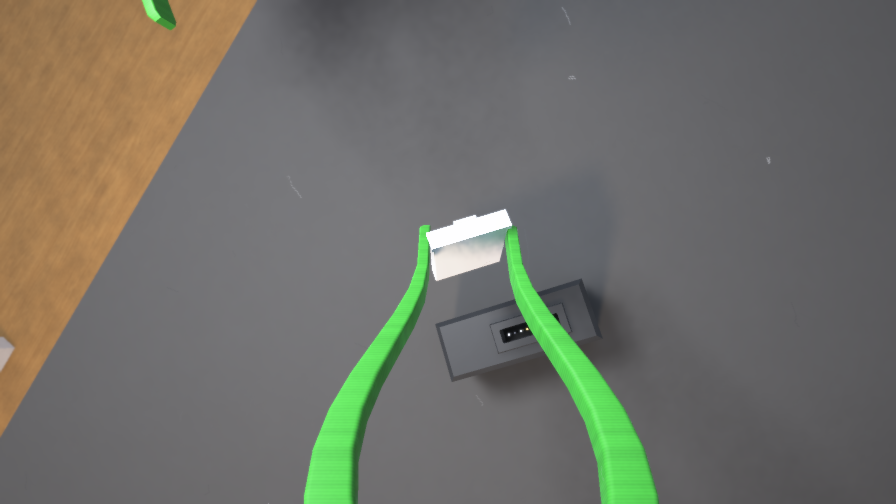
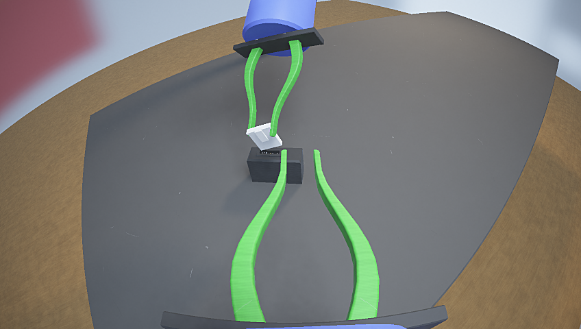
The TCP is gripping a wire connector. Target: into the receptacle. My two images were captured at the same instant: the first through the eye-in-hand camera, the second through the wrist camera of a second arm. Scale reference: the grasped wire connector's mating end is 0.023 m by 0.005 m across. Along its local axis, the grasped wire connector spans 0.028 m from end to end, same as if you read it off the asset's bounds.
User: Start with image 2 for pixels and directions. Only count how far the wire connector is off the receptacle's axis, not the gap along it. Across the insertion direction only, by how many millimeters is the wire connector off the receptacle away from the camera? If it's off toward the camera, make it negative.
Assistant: -29 mm
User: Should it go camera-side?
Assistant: No.
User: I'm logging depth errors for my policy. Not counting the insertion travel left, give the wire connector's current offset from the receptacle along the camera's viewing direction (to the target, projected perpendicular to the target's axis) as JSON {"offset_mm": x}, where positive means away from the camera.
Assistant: {"offset_mm": -29}
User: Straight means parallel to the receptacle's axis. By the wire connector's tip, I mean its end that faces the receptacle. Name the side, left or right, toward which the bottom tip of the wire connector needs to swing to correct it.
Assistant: left
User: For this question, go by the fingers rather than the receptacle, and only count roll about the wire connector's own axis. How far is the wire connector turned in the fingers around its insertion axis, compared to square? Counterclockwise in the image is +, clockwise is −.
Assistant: 18.3°
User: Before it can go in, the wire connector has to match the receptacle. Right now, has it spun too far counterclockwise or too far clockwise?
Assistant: counterclockwise
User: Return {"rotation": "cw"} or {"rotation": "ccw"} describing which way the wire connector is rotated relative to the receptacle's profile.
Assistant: {"rotation": "ccw"}
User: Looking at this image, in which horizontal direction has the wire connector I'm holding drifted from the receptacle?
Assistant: To the right.
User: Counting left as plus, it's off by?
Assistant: -3 mm
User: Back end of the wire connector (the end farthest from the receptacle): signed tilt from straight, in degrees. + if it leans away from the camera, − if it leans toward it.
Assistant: -6.7°
